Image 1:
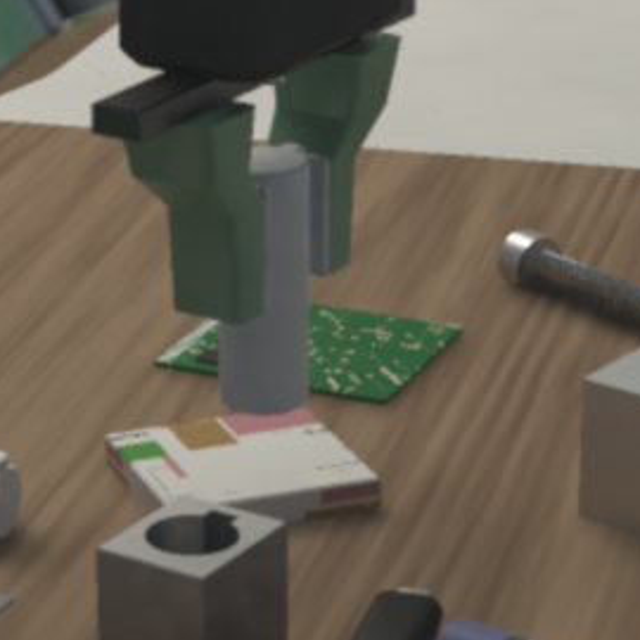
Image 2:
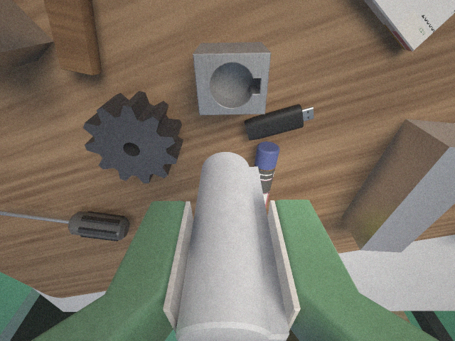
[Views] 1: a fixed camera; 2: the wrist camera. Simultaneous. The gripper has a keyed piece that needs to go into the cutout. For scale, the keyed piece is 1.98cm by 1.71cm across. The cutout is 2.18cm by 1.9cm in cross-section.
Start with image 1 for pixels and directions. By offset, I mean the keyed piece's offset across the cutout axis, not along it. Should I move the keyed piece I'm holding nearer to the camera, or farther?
I should move it farther.
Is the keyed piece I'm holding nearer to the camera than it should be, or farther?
It's nearer than it should be.
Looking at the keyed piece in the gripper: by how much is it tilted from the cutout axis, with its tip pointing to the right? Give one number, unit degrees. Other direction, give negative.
0
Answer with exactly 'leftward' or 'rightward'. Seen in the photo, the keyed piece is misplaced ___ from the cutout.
rightward
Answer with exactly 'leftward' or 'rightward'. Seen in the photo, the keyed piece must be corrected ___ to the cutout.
leftward
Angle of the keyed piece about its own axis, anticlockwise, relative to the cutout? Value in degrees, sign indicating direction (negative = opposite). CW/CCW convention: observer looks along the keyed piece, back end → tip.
0
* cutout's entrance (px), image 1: (192, 534)
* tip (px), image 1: (263, 399)
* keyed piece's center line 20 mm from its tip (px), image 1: (263, 302)
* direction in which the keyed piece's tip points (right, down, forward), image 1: [0.04, 0.93, 0.36]
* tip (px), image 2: (225, 171)
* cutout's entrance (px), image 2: (232, 86)
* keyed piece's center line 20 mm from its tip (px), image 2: (225, 214)
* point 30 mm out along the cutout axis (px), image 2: (233, 115)
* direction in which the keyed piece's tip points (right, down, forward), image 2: [0.00, -0.62, 0.79]
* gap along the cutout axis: 34.9 mm
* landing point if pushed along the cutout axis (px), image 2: (226, 126)
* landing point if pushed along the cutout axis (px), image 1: (264, 562)
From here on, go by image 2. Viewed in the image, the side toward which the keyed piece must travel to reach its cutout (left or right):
Right
